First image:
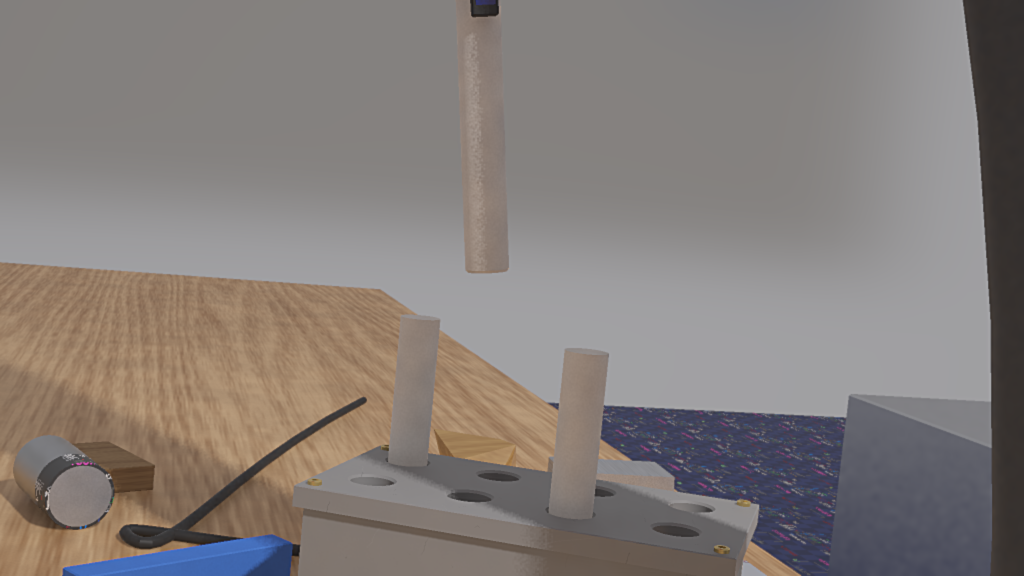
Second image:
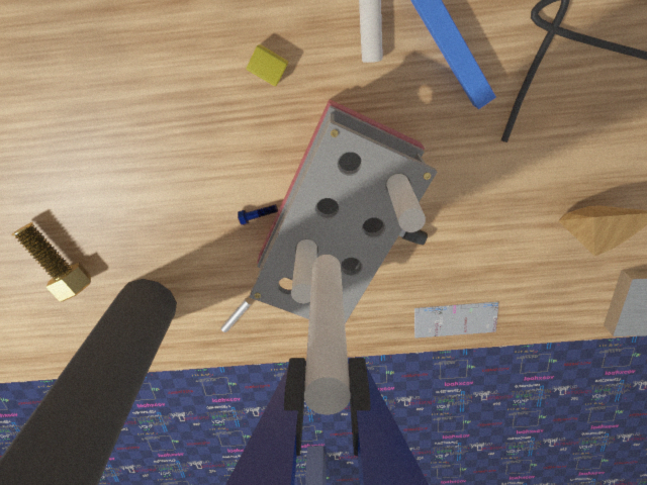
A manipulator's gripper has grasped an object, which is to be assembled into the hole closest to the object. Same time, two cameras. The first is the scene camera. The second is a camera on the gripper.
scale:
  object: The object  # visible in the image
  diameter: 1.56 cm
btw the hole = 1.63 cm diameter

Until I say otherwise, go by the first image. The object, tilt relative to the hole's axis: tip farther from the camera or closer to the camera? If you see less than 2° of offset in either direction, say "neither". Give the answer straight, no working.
neither
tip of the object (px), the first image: (487, 271)
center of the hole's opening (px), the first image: (469, 495)
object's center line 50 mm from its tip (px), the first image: (482, 130)
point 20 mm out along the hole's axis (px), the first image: (474, 441)
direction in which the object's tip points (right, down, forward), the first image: [0.03, 0.99, 0.10]
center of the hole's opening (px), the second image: (327, 208)
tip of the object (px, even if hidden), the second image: (326, 266)
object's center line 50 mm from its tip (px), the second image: (326, 312)
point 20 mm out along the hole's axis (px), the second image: (327, 220)
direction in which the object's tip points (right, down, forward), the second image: [0.00, -0.34, 0.94]
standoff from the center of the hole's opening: 81.4 mm
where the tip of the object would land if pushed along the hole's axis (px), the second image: (326, 207)
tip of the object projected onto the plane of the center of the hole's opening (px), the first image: (466, 495)
